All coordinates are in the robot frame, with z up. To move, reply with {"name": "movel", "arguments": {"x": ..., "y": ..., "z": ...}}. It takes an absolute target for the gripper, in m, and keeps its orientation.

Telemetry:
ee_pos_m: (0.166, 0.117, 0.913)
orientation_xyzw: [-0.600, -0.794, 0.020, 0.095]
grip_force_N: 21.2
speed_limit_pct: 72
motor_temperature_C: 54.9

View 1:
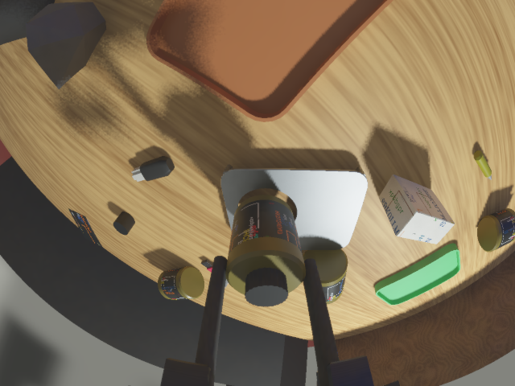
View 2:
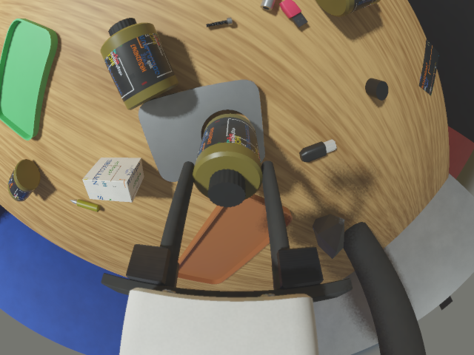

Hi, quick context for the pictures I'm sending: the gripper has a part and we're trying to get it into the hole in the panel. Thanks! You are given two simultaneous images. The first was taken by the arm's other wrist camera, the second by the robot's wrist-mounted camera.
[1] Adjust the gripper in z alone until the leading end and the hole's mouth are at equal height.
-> {"name": "movel", "arguments": {"x": 0.166, "y": 0.117, "z": 0.906}}

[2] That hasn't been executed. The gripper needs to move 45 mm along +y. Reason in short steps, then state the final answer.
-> Now at (0.166, 0.117, 0.913)
Move by (0.000, 0.045, 0.000)
x: 0.166 + 0.000 = 0.166
y: 0.117 + 0.045 = 0.162
z: 0.913 + 0.000 = 0.913
So: {"name": "movel", "arguments": {"x": 0.166, "y": 0.162, "z": 0.913}}
